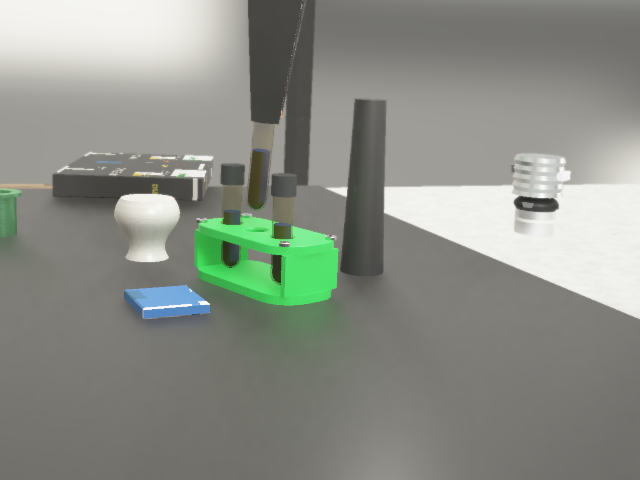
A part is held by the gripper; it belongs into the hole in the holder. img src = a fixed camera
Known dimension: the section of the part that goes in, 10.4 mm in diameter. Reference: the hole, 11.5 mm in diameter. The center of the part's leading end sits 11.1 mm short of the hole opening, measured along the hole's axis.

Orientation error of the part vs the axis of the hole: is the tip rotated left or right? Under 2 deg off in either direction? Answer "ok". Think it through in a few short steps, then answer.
Tip at (255, 210)
30 mm back along its center line: (261, 151)
If it were straight, that would be at (257, 150)
The difference has a component of 4.3 px right
At about 2.02 px/mm, that's 4.3 / 2.02 = 2.1 mm
Its back end leans asin(2.1 / 30) = 4° that way, so its tip points left
Final answer: left
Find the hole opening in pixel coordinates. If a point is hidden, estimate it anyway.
(256, 229)
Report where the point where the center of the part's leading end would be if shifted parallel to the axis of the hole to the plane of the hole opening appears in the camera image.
(254, 231)
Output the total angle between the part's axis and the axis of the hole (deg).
6 deg
